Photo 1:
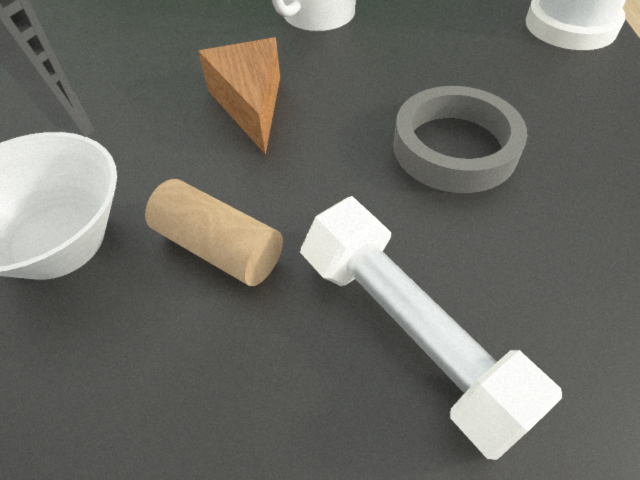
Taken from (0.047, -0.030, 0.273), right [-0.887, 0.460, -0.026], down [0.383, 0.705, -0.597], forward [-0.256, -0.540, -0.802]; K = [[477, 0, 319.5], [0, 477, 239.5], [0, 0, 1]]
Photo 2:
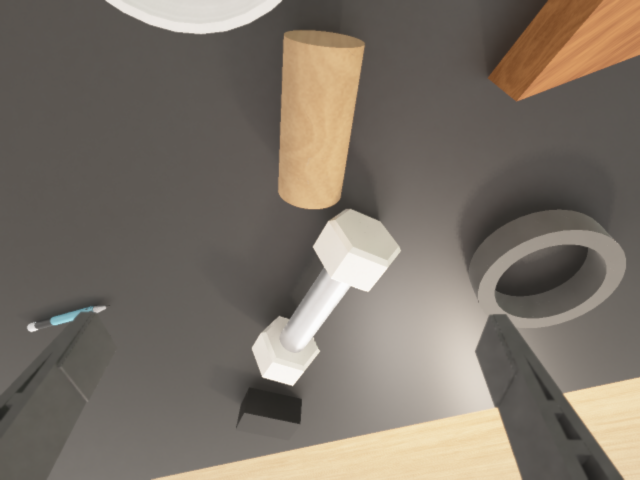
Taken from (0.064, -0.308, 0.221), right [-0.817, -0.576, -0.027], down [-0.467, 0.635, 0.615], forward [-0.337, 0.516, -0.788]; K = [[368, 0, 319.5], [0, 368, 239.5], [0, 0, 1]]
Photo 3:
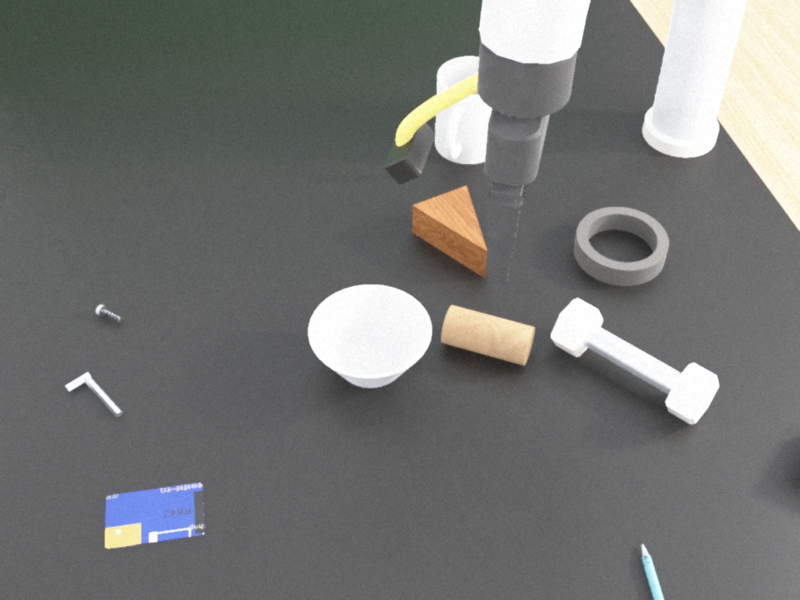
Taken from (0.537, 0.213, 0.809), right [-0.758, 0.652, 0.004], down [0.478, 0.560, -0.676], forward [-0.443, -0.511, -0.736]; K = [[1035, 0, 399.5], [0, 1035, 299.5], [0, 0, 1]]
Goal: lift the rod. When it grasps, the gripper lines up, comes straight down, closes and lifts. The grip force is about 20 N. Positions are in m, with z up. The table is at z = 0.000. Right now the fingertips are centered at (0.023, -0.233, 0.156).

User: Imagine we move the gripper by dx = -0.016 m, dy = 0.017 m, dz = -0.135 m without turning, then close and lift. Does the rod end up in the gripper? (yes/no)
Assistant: yes

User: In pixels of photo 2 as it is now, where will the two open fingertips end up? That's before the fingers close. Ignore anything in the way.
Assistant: (231, 177) and (405, 175)

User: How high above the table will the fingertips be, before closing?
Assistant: 0.021 m

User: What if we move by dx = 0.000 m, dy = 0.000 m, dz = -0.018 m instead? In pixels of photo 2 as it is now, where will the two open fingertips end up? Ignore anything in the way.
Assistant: (134, 284) and (462, 286)

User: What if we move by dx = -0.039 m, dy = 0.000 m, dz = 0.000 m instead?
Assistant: (229, 376) and (564, 380)

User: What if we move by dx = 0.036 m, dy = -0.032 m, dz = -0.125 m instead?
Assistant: (176, 56) and (399, 52)

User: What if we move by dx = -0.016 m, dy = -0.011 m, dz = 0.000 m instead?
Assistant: (173, 332) and (550, 335)

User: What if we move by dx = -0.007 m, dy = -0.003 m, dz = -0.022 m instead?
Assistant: (163, 281) and (482, 282)
